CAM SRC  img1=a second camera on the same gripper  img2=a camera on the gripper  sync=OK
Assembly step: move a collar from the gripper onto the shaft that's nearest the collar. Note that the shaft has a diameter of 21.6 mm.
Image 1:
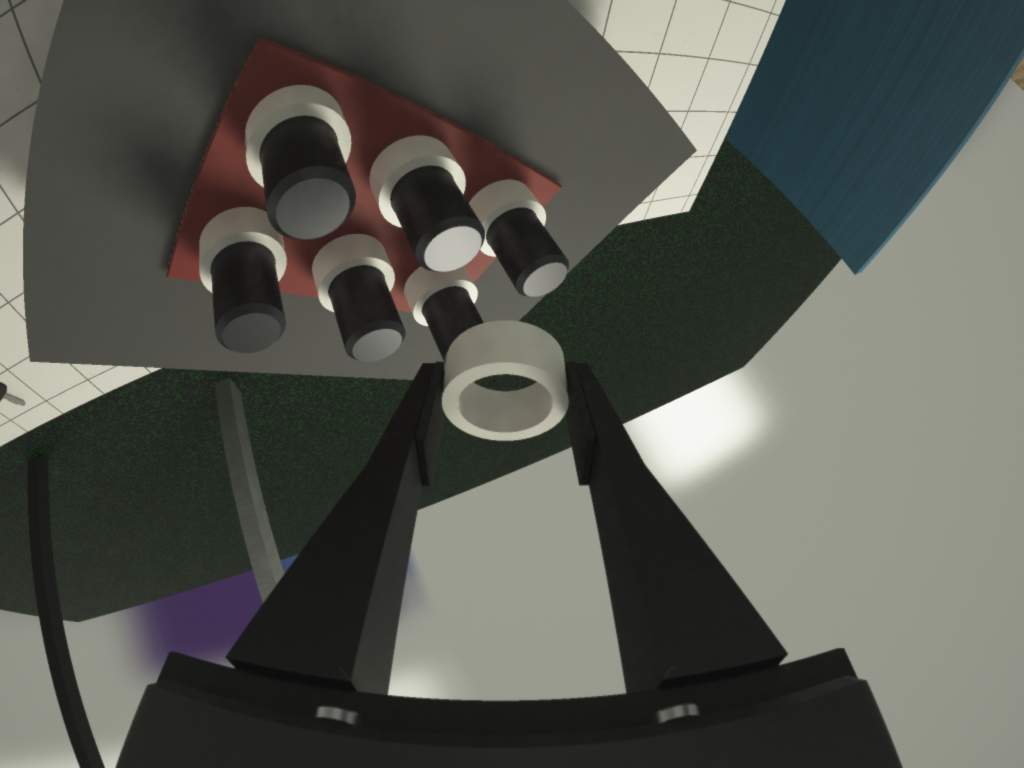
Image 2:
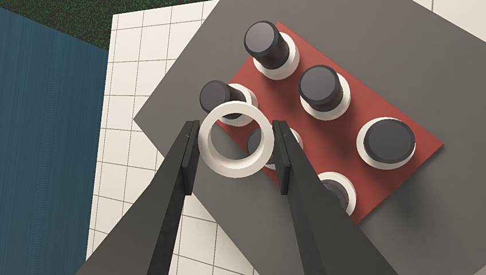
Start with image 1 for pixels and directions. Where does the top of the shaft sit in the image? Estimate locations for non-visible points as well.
x=453, y=249

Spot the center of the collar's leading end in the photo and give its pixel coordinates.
x=505, y=363

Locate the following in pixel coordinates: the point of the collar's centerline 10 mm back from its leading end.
x=505, y=394

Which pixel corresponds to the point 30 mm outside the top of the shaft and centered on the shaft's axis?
x=495, y=329

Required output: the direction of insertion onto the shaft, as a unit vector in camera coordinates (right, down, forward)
[-0.42, -0.82, 0.39]

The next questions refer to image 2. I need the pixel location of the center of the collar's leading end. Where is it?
x=236, y=135

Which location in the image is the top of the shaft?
x=262, y=145

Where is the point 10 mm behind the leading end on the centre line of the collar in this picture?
x=236, y=139

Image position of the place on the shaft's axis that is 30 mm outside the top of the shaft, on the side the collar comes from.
x=241, y=143

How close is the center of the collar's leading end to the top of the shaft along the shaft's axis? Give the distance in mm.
38.3 mm

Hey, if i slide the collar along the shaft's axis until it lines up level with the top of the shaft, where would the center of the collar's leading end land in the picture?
x=264, y=139

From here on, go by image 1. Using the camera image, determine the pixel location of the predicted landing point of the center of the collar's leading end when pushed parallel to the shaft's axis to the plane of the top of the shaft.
x=450, y=258

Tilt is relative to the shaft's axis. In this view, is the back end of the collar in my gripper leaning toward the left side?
Yes

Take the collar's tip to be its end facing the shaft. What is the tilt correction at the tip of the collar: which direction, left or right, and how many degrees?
Left, 20°

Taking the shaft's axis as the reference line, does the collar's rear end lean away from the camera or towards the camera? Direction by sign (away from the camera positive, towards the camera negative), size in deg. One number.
-21

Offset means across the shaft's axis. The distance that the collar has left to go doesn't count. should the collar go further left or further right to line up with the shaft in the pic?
further right

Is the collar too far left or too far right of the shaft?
left

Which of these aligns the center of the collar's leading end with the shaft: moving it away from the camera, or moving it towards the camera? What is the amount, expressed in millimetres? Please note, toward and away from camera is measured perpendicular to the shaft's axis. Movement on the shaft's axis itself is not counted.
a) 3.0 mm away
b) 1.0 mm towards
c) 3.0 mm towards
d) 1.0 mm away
c
